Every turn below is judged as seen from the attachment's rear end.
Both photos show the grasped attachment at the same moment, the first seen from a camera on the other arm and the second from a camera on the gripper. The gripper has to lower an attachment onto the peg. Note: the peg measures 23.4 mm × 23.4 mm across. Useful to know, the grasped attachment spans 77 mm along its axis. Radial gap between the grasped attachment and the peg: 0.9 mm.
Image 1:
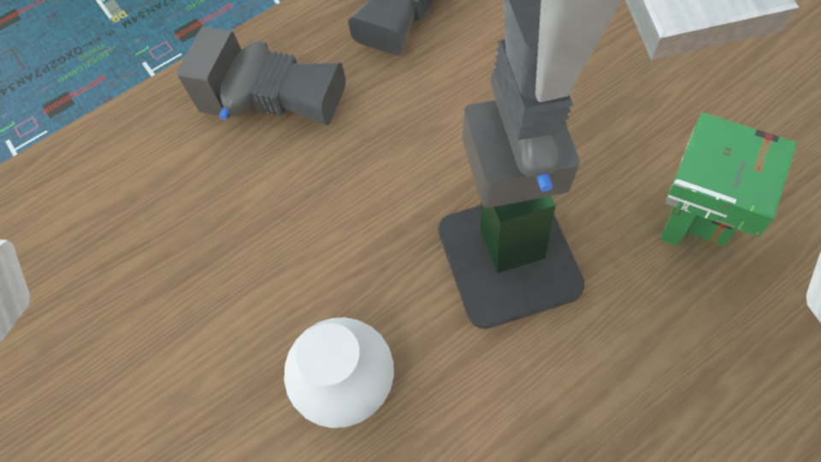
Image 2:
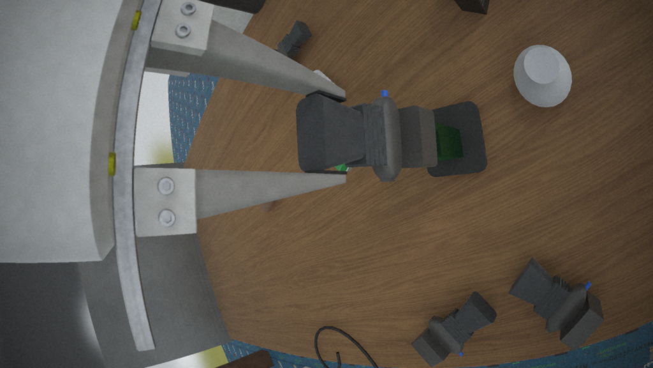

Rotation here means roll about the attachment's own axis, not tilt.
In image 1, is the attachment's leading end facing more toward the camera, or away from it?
Away

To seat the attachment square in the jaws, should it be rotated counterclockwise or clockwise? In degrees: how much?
0 degrees

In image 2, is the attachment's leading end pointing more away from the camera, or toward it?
Away
